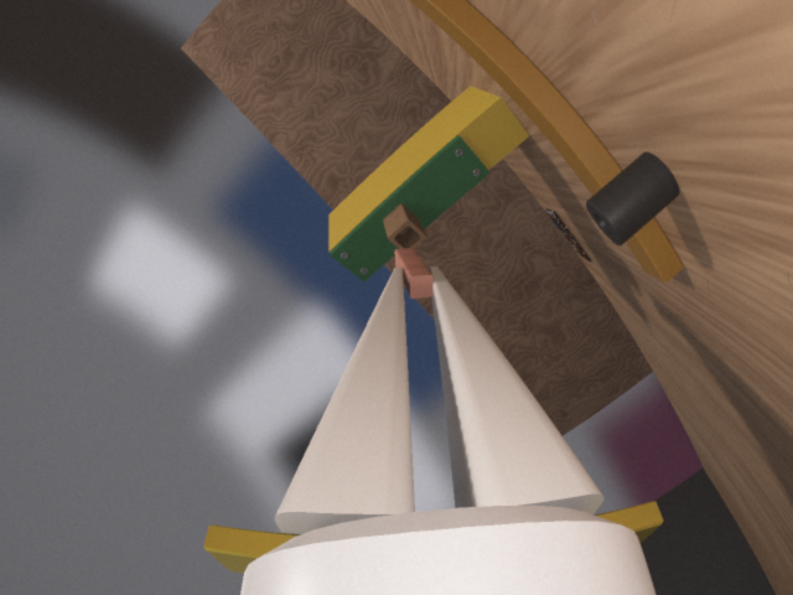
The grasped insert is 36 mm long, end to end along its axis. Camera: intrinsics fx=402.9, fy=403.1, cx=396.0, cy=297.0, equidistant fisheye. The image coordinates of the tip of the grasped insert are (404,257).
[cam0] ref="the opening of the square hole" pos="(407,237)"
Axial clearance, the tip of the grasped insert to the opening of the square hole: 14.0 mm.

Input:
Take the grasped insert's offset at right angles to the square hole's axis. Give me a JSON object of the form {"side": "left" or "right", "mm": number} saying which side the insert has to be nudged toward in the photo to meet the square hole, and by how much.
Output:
{"side": "right", "mm": 4.1}
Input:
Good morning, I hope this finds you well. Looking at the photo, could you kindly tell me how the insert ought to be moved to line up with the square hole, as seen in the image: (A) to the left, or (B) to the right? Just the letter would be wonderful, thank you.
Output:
B
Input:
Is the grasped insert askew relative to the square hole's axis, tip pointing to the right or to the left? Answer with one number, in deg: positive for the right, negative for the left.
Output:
-4
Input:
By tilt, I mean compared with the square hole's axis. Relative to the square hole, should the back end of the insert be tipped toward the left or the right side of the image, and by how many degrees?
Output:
Toward the left side, 4 degrees
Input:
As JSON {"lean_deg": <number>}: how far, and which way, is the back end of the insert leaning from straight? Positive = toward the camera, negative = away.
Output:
{"lean_deg": 13}
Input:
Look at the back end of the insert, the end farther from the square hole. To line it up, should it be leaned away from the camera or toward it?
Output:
Away
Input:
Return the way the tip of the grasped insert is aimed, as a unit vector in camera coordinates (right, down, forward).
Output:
[-0.15, -0.38, 0.91]
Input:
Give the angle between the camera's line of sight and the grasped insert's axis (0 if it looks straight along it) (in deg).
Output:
19 deg
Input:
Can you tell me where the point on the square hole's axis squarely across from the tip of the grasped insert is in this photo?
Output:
(412,252)
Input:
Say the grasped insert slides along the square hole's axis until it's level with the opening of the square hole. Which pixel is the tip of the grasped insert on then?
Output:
(399,242)
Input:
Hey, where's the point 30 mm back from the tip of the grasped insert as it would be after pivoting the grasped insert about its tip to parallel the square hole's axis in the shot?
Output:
(417,297)
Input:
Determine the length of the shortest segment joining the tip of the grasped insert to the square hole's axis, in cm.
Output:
0.43 cm
